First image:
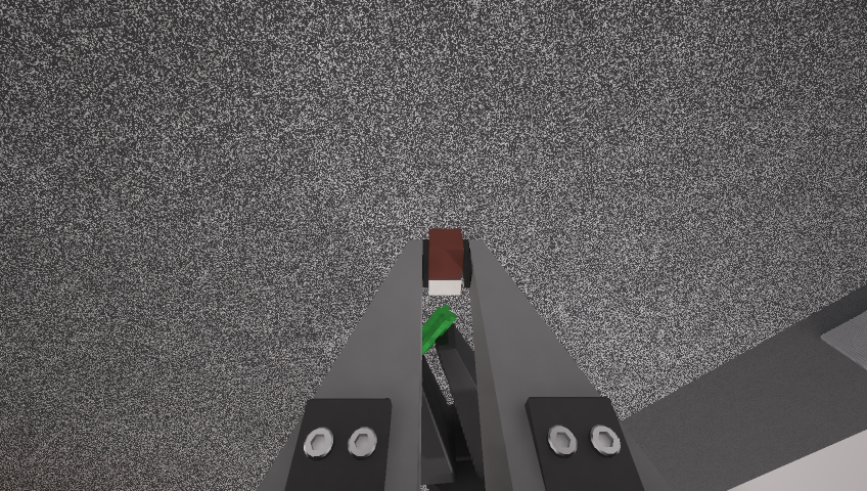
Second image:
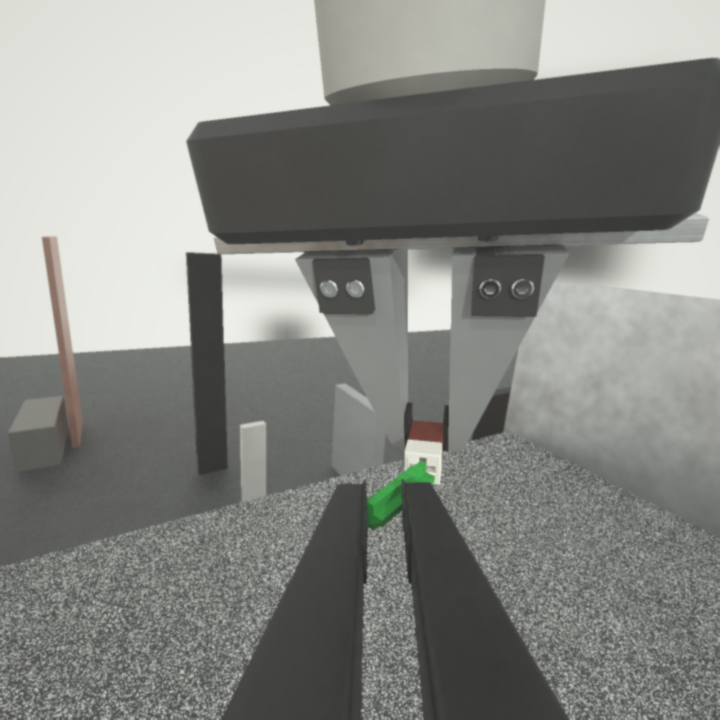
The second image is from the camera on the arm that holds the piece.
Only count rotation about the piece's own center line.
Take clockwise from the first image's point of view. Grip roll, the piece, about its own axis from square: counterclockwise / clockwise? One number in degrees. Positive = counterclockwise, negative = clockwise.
1
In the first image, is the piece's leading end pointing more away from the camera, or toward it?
toward
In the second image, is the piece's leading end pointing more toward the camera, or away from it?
away
